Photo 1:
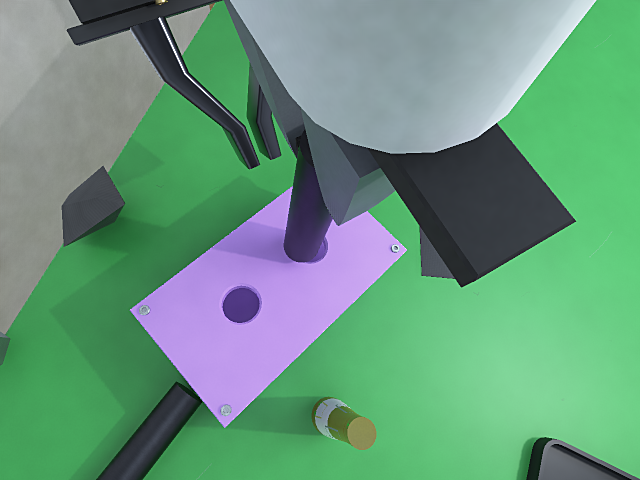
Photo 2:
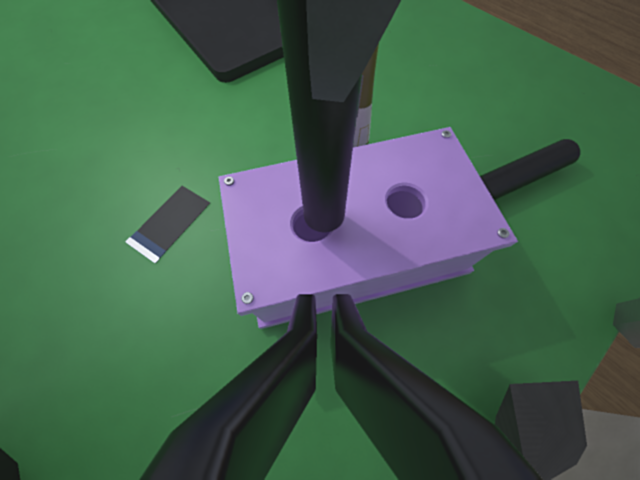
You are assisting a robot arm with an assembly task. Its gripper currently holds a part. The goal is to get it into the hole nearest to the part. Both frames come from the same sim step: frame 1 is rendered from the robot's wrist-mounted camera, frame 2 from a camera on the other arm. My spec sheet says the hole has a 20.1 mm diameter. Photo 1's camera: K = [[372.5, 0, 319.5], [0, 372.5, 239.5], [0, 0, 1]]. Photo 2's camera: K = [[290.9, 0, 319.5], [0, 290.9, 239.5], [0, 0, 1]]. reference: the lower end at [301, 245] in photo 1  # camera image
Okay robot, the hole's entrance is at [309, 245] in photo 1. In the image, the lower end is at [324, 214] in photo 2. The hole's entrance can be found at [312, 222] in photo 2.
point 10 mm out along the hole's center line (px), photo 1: [310, 239]
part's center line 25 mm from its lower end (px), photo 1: [306, 229]
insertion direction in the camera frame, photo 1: [-0.12, 0.36, 0.93]
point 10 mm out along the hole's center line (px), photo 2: [311, 212]
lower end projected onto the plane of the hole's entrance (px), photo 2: [324, 221]
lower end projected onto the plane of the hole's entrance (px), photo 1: [300, 250]

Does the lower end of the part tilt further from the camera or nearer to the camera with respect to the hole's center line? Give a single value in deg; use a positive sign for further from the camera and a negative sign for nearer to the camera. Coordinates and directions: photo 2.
-2
